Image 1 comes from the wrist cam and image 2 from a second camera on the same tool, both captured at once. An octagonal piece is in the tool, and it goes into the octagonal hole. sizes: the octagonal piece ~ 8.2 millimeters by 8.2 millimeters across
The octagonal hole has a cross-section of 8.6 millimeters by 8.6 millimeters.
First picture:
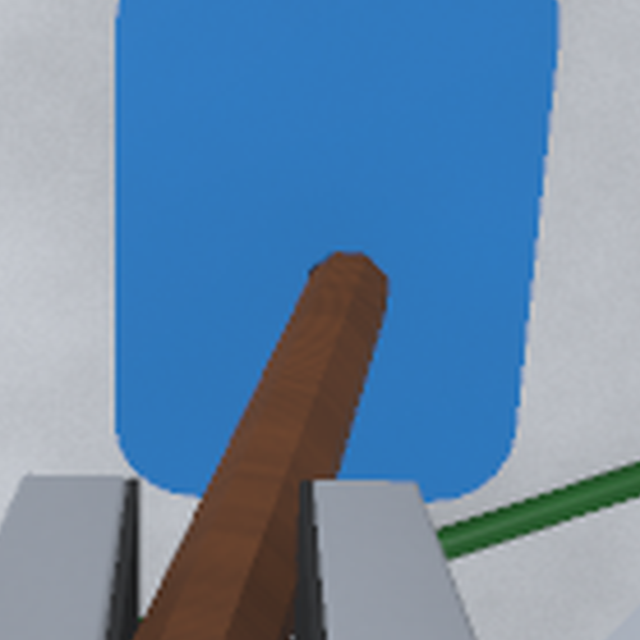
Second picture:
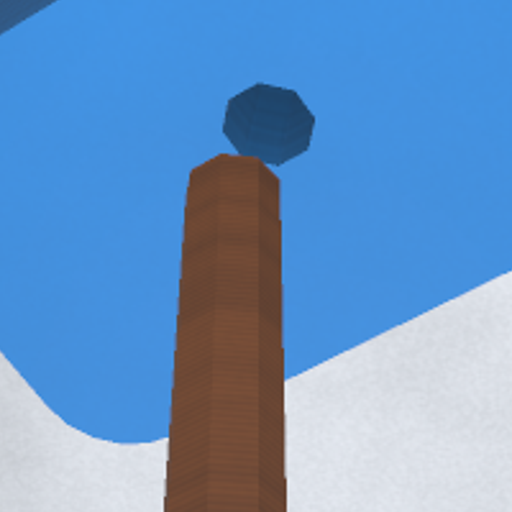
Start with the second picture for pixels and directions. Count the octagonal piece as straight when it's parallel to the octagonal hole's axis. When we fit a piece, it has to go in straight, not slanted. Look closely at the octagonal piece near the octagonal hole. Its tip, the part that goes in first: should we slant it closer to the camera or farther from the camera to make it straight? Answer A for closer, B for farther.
B
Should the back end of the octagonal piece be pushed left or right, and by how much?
Left, 9.6°
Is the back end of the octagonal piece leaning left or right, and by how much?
Right, 9.6°
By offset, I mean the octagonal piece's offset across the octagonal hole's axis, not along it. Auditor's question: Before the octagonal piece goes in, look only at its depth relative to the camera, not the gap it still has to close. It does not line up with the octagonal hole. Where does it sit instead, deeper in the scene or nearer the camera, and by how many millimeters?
Deeper in the scene, 2 mm
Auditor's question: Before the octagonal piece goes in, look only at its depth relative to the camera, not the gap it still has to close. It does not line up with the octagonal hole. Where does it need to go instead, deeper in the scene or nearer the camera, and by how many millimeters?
Nearer the camera, 2 mm
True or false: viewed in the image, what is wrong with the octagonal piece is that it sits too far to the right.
False
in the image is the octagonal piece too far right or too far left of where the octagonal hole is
too far left
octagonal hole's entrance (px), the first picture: (344, 286)
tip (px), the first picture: (349, 289)
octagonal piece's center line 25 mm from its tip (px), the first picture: (308, 395)
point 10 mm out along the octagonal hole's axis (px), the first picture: (353, 323)
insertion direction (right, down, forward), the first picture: [-0.01, -0.27, 0.96]
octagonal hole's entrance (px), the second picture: (268, 124)
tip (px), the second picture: (232, 188)
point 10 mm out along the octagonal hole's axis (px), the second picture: (254, 184)
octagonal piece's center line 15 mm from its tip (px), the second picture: (229, 325)
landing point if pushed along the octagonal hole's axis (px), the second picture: (245, 141)
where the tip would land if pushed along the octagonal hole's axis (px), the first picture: (343, 261)
